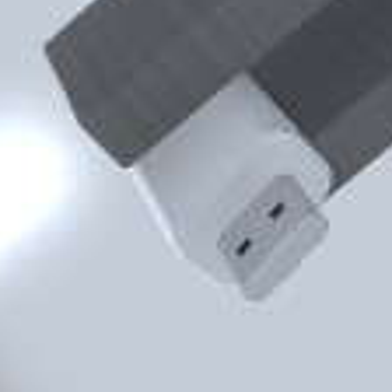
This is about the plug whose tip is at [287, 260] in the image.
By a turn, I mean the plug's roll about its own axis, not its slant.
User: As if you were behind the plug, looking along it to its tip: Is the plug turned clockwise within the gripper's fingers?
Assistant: yes
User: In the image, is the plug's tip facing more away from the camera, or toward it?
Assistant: toward
